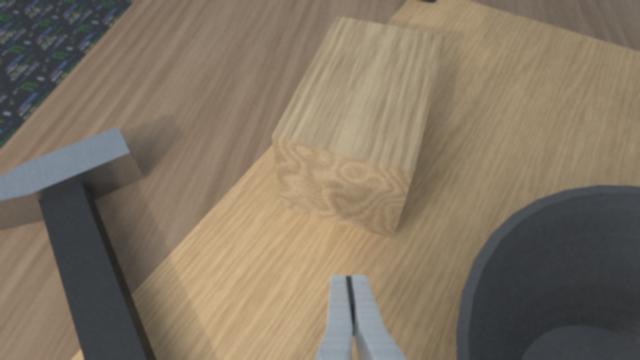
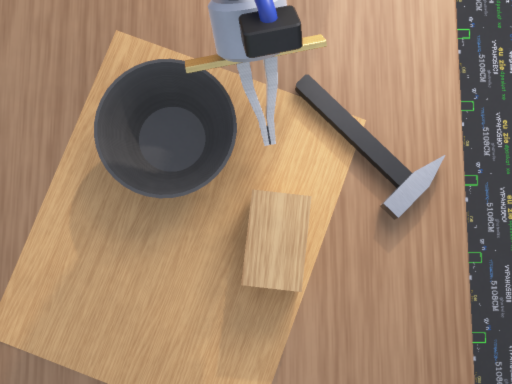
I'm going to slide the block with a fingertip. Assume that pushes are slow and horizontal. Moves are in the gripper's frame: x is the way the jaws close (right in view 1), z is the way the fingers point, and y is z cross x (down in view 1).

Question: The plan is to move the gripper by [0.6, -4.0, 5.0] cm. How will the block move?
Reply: It slides along with almost no turn.
